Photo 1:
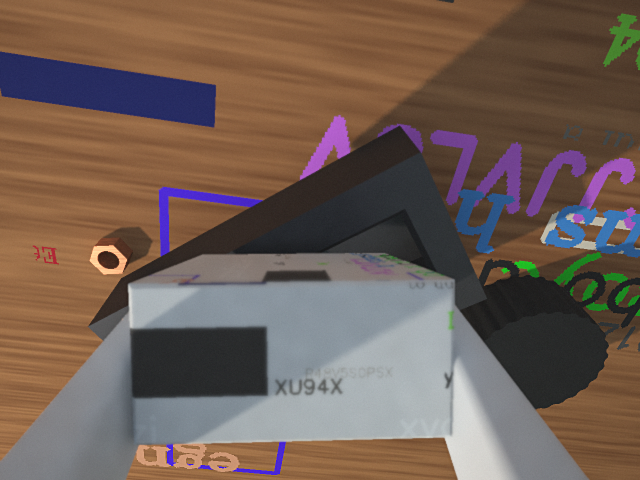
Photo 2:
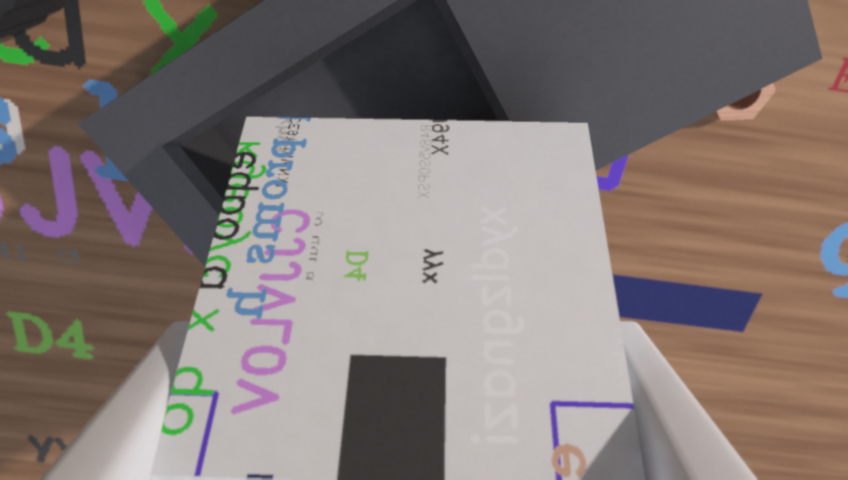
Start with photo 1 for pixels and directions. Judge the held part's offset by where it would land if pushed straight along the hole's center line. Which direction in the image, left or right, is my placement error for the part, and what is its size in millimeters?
Left, 15 mm
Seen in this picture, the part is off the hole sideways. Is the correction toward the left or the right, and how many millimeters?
Toward the right, 15 mm
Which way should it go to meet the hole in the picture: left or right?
Right
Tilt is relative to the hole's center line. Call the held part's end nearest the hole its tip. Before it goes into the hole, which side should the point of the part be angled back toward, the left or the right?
It should be angled back toward the right.
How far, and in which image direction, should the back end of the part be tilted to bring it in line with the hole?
3° to the left
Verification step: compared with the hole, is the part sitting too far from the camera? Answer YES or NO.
NO
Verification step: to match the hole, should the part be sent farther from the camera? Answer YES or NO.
YES
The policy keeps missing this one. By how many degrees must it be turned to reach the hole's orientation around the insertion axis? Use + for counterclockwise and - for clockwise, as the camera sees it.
30°
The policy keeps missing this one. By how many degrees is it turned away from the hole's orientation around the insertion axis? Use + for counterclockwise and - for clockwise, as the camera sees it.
-30°
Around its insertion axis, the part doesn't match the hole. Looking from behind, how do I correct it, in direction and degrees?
Counter-clockwise by 30°
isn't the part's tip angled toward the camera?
no
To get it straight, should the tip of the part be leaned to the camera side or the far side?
Lean it 26° to the camera side.
